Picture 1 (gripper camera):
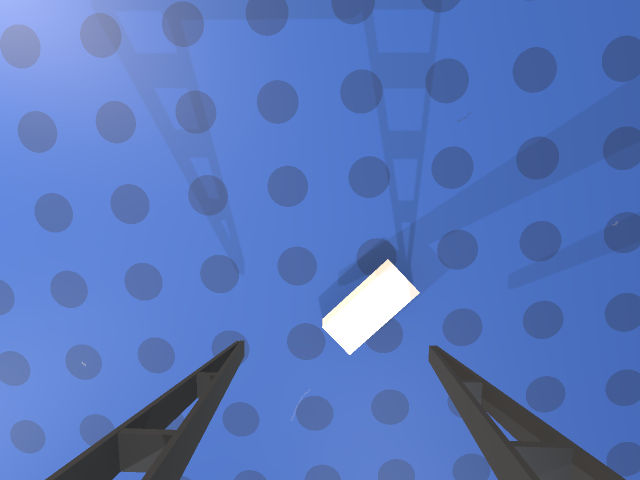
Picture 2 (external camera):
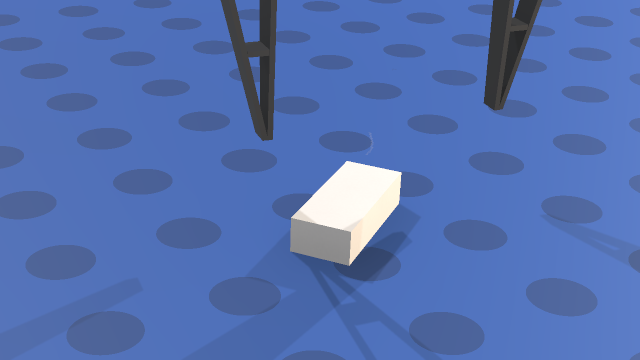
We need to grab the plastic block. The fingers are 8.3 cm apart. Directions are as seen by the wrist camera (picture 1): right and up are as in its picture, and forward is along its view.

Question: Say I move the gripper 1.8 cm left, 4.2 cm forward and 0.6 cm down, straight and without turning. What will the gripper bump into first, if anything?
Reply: The table

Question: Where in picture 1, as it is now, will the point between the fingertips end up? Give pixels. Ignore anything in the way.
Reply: [300, 336]

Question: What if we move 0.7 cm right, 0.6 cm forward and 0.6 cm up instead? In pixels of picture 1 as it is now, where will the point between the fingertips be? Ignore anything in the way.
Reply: [350, 332]

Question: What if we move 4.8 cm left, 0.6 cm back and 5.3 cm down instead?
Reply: [225, 479]

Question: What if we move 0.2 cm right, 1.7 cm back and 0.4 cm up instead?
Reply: [343, 354]

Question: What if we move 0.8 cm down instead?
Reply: [335, 368]
